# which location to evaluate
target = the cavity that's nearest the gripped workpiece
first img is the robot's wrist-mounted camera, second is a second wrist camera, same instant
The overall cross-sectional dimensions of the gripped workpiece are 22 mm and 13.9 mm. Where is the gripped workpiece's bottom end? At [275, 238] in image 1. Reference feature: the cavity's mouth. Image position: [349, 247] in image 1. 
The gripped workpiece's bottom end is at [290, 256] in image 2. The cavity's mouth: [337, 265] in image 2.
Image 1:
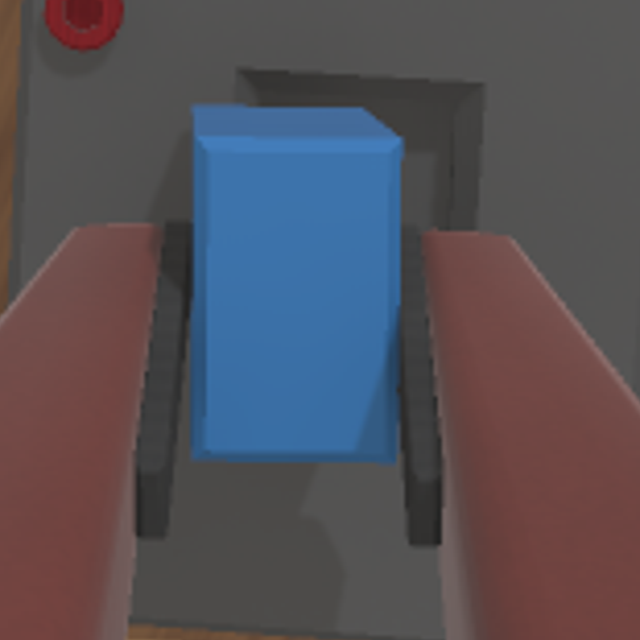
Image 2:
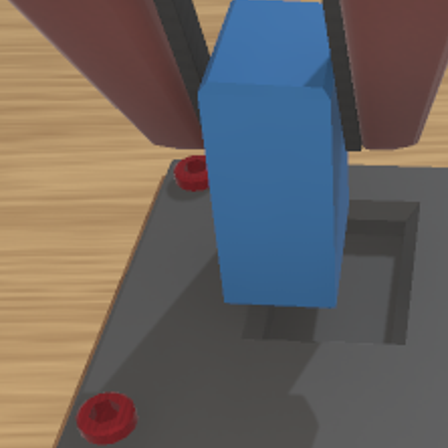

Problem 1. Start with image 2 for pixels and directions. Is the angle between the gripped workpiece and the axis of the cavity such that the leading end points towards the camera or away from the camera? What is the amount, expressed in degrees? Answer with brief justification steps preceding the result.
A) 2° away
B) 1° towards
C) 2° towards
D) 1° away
If it were straight, the gripped workpiece would be seen about 49° from end-on
It's seen about 51° from end-on
Its rear end leans 51 - 49 = 2° away from the camera, so its leading end points towards the camera
Answer: C
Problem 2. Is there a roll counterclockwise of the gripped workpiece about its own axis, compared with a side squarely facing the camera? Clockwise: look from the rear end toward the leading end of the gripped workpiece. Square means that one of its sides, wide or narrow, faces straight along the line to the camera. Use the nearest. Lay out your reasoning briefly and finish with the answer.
Across its leading end, its midline runs from [245, 254] to [336, 258]
Square to the camera, that would run from [244, 258] to [336, 254]
So it's rolled about 9° clockwise
Answer: no
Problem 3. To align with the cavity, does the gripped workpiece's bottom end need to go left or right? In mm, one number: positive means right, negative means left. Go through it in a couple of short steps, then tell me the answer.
Leading end at [290, 256], cavity at [337, 265]
Gap along the axis ≈ 1.0 mm
Pushed straight in, it lands at [291, 261]
Its miss has a component of 44.6 px left
Scale that way ≈ 7.49 px/mm
Offset = 44.6 / 7.49 = 6.0 mm
Answer: 6.0
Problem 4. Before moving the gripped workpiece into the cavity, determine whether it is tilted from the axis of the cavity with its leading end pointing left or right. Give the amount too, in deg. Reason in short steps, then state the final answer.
Leading end at [290, 256]
30 mm back along its center line: [277, 47]
If it were straight, that would be at [260, 53]
The difference has a component of 17.1 px right
At about 9.0 px/mm, that's 17.1 / 9.0 = 1.9 mm
Its rear end leans asin(1.9 / 30) = 4° that way, so its leading end points left
Answer: left, 4°
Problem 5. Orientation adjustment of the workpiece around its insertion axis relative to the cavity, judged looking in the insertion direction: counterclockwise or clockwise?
clockwise
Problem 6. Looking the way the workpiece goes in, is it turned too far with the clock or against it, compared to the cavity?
Against it
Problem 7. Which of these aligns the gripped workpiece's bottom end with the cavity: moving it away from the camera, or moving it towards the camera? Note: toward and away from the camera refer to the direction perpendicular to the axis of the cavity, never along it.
towards
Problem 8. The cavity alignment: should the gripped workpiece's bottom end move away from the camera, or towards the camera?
towards
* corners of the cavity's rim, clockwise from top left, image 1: [258, 93], [459, 105], [441, 400], [241, 386]
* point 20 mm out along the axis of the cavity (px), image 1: [357, 298]
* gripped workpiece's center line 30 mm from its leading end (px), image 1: [296, 300]
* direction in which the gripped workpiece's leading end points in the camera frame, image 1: [0.01, -0.02, 1.00]
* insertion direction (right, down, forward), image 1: [0.07, -0.07, 1.00]
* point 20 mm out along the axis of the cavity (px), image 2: [324, 139]
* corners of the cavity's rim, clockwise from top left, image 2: [290, 206], [405, 210], [390, 333], [259, 328]
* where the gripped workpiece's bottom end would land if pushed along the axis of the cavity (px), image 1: [275, 236]
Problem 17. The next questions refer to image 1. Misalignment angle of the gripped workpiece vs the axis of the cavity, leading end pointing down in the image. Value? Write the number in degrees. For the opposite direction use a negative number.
3
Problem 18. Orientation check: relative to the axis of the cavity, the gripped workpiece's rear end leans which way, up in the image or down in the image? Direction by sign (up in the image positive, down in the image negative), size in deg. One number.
3
